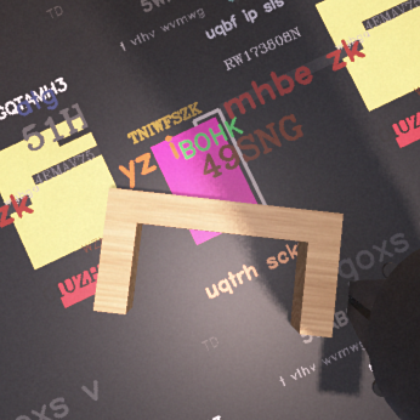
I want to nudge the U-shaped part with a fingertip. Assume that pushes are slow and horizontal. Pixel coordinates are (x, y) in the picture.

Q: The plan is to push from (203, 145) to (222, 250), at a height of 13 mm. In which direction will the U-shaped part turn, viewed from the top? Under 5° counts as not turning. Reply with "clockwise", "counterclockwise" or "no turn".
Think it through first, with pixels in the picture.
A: In the picture, it goes mostly down.
The center of mass is at (220, 242).
The push's line passes through the center of mass.
Pushing down, through the center of mass, slides it with almost no turn.
Answer: no turn
